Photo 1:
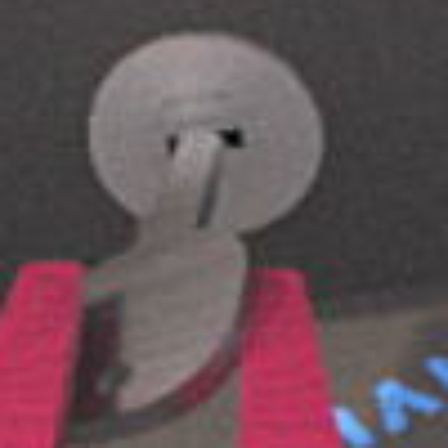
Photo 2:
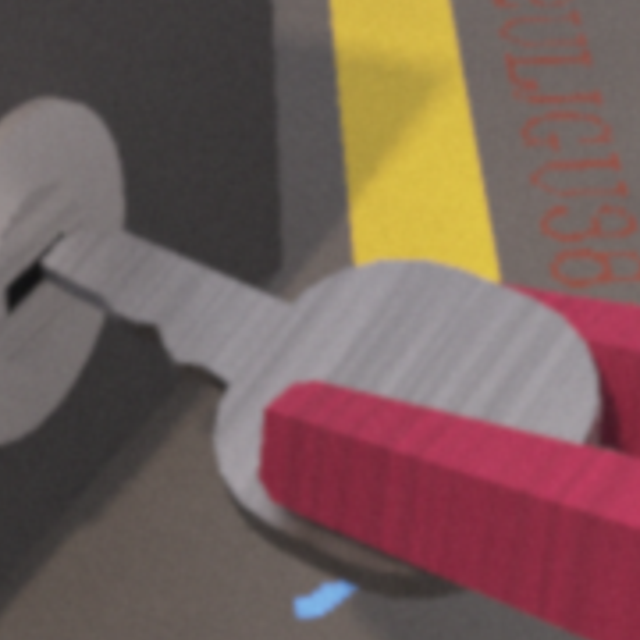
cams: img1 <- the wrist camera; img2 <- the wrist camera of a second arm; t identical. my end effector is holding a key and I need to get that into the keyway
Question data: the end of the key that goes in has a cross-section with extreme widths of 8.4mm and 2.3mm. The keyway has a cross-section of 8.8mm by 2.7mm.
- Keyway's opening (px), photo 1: (205, 142)
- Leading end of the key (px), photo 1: (196, 137)
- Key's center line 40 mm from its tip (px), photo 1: (124, 389)
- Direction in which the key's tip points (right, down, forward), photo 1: [0.13, -0.65, 0.75]
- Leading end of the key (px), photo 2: (53, 259)
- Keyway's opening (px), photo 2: (35, 273)
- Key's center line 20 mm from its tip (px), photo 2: (264, 356)
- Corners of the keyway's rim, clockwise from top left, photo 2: (3, 288), (63, 230), (66, 259), (6, 317)
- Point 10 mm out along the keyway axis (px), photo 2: (147, 303)
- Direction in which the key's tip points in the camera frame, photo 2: [-0.82, -0.32, 0.47]
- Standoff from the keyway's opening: 2.1 mm
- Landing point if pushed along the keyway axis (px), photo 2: (29, 253)
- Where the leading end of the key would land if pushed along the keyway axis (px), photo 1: (197, 127)
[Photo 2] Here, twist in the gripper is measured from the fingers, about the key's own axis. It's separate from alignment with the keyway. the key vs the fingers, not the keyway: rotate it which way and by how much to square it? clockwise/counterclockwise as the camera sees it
clockwise, 31°
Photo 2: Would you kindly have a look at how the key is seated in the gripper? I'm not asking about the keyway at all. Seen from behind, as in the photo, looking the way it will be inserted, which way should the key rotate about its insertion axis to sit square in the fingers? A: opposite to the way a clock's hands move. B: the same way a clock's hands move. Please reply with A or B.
B
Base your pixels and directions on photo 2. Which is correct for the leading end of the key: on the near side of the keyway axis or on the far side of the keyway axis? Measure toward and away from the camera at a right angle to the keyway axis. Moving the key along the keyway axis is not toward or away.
Near side
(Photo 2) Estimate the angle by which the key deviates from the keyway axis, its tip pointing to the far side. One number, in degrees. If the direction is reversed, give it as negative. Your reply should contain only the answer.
+4
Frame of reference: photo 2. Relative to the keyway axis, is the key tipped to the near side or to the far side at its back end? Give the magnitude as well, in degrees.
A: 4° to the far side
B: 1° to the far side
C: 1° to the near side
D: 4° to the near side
D
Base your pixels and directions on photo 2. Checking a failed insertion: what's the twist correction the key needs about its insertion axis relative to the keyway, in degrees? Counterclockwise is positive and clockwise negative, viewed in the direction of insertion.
-19°
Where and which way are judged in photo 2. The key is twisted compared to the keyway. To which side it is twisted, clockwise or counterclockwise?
Counterclockwise
